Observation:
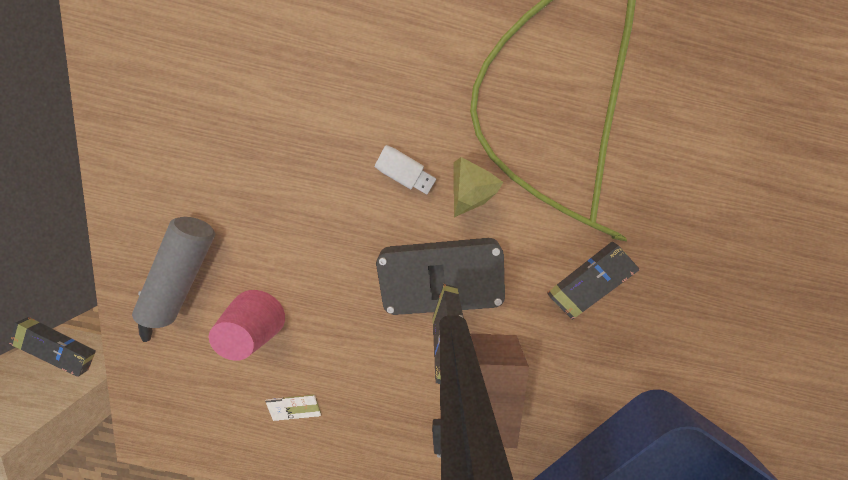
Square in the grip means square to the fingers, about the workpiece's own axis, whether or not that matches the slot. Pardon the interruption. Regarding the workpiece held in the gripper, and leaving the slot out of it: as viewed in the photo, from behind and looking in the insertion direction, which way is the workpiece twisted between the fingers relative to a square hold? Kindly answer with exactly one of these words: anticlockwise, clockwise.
clockwise
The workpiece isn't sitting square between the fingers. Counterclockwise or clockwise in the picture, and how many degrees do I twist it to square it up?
Counterclockwise, 17°
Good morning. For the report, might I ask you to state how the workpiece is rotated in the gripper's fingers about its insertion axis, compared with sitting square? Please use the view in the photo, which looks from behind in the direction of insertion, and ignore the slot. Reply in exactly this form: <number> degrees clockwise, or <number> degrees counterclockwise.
17 degrees clockwise
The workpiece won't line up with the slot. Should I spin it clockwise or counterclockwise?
Spin it 22° counterclockwise.
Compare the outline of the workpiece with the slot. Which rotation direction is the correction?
Counterclockwise
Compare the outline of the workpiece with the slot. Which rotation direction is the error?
Clockwise
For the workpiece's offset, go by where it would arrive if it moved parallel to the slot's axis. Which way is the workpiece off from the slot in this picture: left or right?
right
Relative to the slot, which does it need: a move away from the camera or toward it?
toward
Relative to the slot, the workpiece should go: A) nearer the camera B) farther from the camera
A
